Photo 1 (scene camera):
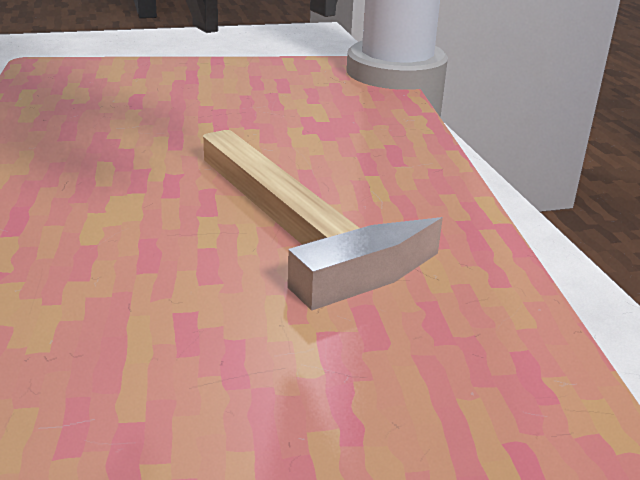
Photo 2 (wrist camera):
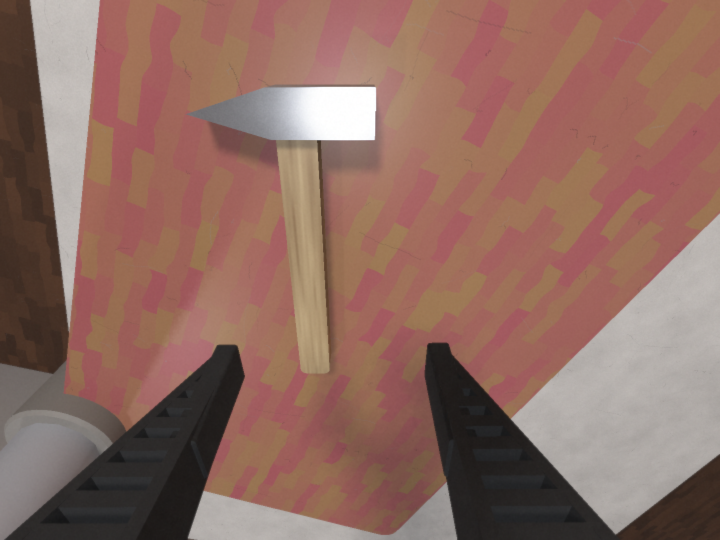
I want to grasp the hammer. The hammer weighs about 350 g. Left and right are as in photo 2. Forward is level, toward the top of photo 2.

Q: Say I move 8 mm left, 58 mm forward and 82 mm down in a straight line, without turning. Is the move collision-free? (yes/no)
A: yes
